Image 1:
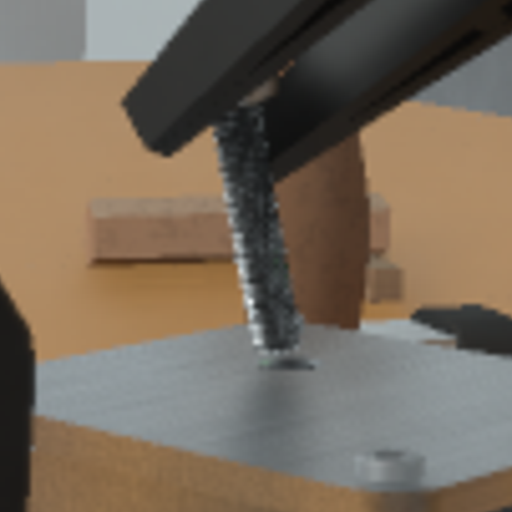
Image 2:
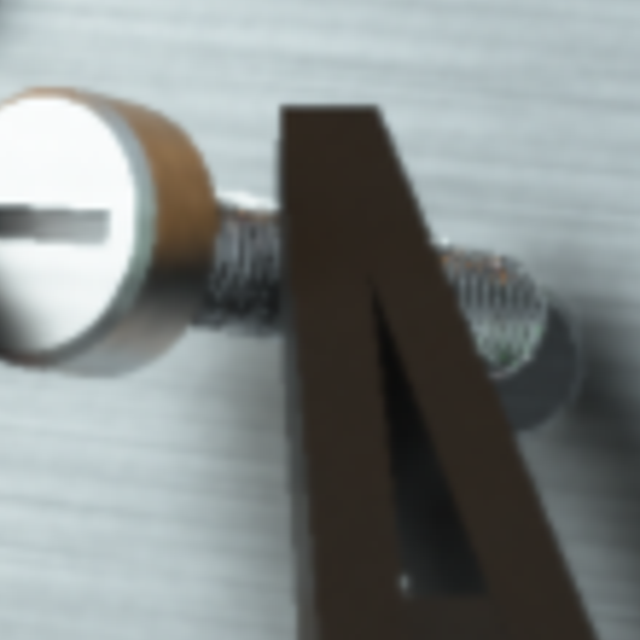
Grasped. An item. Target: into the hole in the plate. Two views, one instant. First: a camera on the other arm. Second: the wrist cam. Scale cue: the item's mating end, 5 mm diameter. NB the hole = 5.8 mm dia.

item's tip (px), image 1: (278, 344)
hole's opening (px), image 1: (290, 363)
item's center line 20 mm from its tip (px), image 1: (242, 156)
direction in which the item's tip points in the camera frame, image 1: [0.11, 0.86, 0.49]
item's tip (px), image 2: (494, 316)
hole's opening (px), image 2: (504, 358)
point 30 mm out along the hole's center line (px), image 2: (317, 260)
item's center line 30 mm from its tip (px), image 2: (49, 227)
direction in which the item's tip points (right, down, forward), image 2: [0.58, 0.29, 0.76]
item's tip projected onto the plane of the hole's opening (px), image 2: (503, 321)
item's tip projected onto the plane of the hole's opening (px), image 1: (278, 361)
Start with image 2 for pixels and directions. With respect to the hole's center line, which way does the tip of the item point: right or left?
right
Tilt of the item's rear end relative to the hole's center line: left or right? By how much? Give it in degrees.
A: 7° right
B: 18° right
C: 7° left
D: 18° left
D
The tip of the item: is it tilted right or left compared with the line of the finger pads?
right
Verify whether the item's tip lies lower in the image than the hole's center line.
no
